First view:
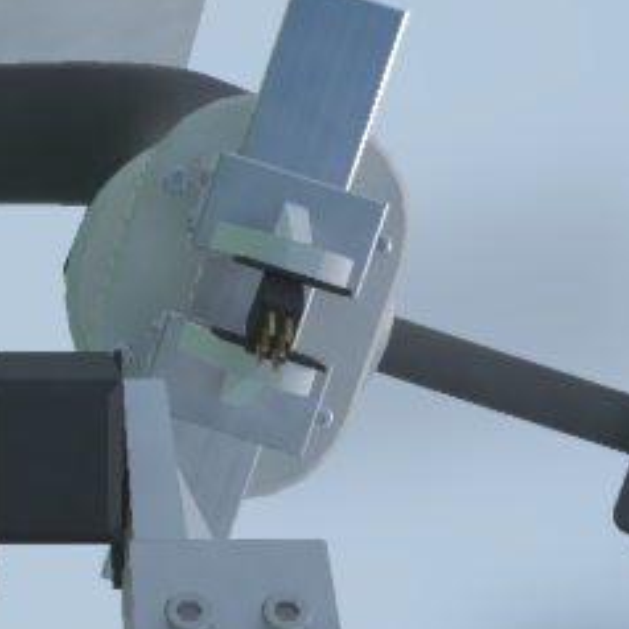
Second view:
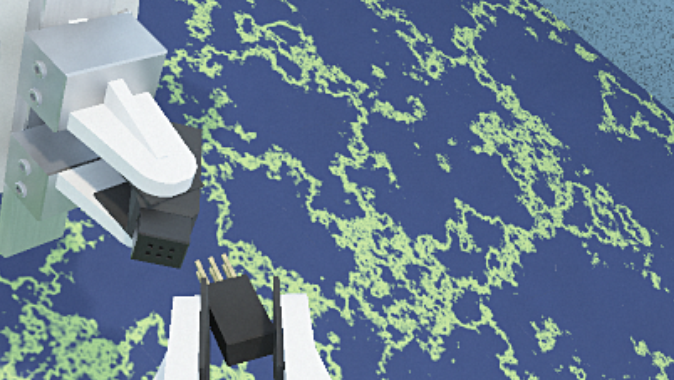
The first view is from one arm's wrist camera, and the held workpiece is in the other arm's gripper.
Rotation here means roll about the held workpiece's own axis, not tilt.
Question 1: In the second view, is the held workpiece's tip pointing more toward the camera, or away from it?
away
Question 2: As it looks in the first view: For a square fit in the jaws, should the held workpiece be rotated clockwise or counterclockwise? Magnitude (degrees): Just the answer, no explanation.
1 deg counterclockwise
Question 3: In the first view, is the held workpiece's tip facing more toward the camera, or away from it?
toward
